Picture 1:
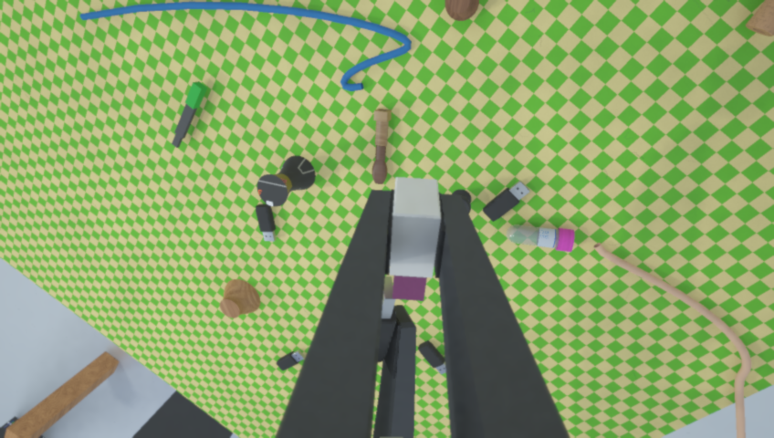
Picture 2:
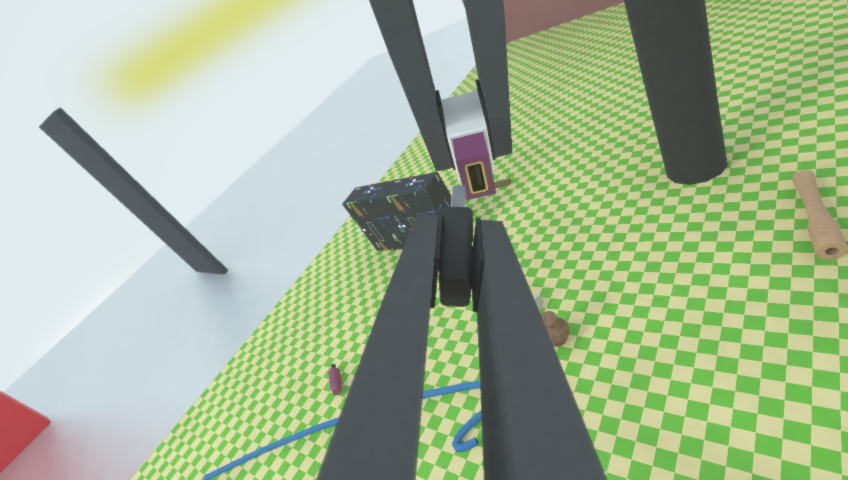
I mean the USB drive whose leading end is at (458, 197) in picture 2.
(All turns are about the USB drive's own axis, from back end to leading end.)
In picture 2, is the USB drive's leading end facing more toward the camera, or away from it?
away
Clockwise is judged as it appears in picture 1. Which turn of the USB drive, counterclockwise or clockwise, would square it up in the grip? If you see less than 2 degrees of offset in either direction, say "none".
counterclockwise
